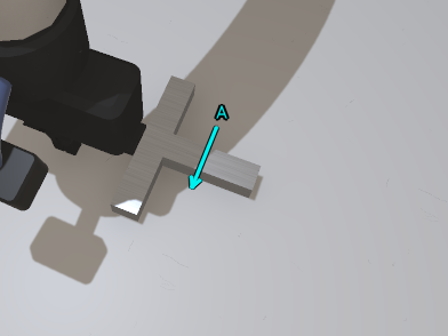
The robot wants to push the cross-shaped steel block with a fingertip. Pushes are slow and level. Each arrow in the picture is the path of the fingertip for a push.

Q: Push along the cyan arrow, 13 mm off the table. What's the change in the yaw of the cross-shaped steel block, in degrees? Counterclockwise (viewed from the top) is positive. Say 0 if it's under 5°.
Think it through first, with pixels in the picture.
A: The push goes from [216, 127] to [192, 187].
In the picture, it goes mostly down.
The center of mass is at [155, 145].
The push's line passes right of the center of mass.
Pushing down, right of the center of mass, turns it clockwise.
Answer: -27
